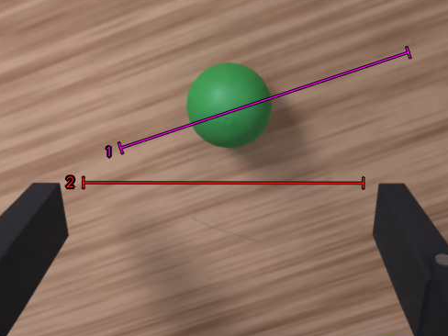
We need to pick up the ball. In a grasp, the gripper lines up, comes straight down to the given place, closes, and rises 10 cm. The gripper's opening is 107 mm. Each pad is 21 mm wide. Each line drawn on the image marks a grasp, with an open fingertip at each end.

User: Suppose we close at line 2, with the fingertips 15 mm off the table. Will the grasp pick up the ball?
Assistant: No.
